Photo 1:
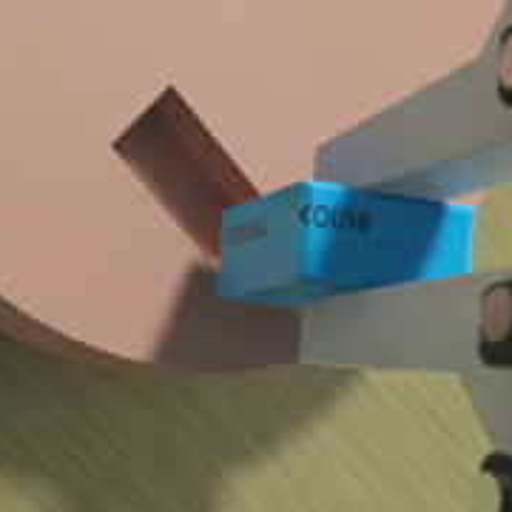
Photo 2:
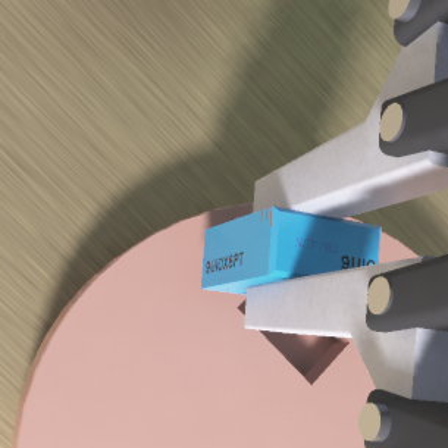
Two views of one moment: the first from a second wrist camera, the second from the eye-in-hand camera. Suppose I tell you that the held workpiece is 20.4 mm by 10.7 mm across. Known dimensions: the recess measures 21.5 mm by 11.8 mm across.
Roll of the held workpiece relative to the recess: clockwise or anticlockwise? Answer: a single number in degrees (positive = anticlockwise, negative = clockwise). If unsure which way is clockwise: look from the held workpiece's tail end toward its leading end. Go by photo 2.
39
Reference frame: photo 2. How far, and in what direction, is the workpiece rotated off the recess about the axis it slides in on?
39 degrees counterclockwise
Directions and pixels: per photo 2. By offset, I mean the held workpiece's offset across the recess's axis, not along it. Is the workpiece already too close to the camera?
Yes
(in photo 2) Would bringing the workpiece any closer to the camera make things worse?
Yes
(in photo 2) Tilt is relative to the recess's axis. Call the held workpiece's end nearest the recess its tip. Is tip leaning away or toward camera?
toward
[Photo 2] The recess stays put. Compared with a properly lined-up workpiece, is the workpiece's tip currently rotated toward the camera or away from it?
The tip is rotated 9° toward the camera.
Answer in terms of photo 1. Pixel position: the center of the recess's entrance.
[196, 180]
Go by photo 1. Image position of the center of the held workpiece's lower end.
[293, 265]
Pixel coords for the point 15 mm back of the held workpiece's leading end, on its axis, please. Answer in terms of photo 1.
[345, 253]
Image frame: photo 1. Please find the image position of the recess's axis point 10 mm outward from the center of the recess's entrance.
[236, 167]
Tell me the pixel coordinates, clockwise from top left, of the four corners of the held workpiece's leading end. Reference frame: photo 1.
[226, 219], [363, 239], [357, 310], [219, 293]
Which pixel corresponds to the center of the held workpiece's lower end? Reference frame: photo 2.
[250, 267]
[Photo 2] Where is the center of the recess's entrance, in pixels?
[294, 325]
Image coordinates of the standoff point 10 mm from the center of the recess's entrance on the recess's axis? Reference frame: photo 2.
[315, 323]
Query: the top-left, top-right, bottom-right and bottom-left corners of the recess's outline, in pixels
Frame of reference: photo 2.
[277, 264], [350, 342], [311, 385], [236, 307]
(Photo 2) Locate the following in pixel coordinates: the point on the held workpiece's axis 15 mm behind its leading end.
[293, 257]
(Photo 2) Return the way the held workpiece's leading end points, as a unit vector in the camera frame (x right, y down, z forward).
[-0.40, 0.02, 0.92]
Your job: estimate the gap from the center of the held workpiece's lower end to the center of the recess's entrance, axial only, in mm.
5 mm
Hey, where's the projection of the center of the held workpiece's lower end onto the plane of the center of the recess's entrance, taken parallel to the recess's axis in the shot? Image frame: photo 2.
[241, 270]
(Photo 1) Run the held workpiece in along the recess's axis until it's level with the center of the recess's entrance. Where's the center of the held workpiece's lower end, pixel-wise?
[270, 269]
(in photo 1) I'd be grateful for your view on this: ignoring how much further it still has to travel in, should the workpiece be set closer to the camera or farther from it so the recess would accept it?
closer
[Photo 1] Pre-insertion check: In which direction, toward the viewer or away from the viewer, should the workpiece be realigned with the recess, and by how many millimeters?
Toward the viewer, 8 mm
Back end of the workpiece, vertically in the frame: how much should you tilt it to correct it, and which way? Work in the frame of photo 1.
2°, down
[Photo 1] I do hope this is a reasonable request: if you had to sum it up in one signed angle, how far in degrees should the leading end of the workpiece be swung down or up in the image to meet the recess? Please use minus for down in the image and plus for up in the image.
+2°
